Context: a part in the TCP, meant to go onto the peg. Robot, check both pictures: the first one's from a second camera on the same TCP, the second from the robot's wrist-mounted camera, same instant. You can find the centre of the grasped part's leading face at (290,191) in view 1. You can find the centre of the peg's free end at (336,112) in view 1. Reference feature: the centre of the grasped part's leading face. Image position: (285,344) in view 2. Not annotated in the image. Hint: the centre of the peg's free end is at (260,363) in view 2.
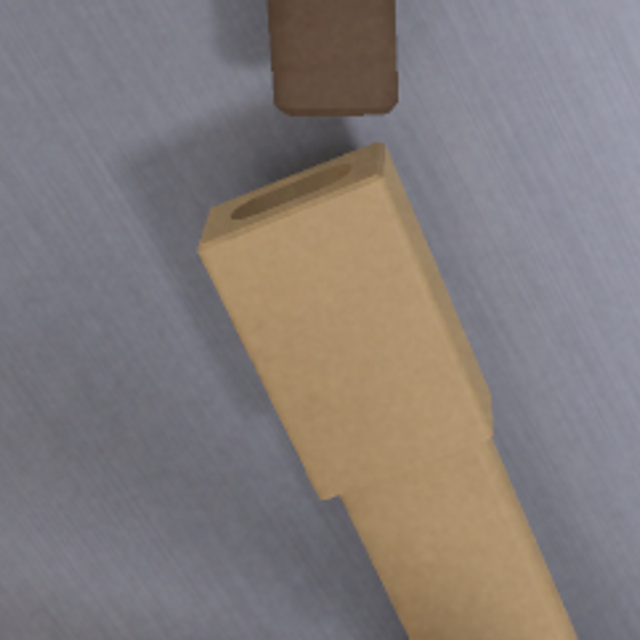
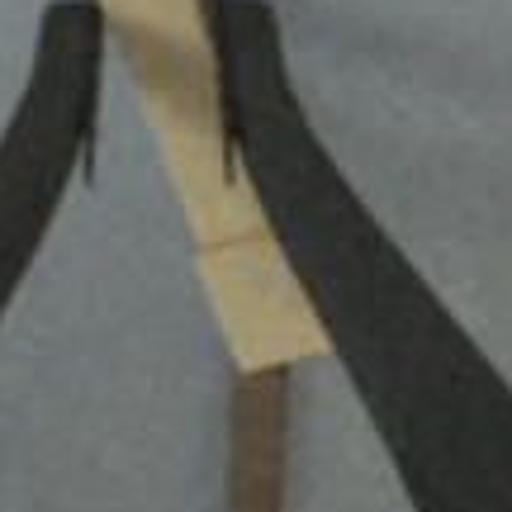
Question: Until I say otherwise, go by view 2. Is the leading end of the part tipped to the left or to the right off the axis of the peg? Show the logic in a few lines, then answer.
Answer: Leading end at (285,344)
30 mm back along its center line: (206,144)
If it were straight, that would be at (296,137)
The difference has a component of 89.8 px to the left
At about 8.35 px/mm, that's 89.8 / 8.35 = 10.8 mm
Its back end leans asin(10.8 / 30) = 21° that way, so its leading end points to the right
=> right

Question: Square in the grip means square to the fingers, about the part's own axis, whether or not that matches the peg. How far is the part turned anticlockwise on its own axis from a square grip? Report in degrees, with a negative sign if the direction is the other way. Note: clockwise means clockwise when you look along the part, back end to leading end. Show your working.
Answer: Across its leading end, its midline runs from (240,356) to (330,331)
Square in the fingers, that would run from (240,358) to (330,329)
So it's rolled about 4° clockwise
=> -4

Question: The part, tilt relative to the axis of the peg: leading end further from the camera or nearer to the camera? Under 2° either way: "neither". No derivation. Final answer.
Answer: neither

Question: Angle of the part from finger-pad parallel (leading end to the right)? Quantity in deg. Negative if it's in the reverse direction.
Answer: 20

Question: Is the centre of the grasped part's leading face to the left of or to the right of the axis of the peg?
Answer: right

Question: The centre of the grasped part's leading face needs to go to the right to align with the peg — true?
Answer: no

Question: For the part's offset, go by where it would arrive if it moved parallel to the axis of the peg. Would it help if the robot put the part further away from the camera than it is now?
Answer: Yes

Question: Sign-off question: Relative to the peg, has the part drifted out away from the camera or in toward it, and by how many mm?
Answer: In toward the camera, 1.2 mm

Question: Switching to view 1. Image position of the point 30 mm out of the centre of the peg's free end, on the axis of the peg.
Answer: (360,563)

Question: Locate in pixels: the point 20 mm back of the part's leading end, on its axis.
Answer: (418,470)

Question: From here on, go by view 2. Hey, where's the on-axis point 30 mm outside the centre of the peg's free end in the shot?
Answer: (269,163)

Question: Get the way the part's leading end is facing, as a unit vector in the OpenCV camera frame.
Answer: [0.35, 0.89, 0.30]

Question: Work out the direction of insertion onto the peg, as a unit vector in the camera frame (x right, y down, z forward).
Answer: [0.00, 0.92, 0.38]

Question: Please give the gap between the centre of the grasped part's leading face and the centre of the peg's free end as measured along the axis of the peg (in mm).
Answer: 4.4

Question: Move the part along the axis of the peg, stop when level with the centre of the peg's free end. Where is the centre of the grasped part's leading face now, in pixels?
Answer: (283,371)

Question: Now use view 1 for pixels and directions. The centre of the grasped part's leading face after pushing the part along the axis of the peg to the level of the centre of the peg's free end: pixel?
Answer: (285,117)

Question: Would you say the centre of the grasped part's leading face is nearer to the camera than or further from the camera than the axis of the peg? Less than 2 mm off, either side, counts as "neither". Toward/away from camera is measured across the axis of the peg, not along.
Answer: neither

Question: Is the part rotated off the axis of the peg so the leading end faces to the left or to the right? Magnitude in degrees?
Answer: 21° left

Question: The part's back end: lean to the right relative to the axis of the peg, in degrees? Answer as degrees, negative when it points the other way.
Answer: 21
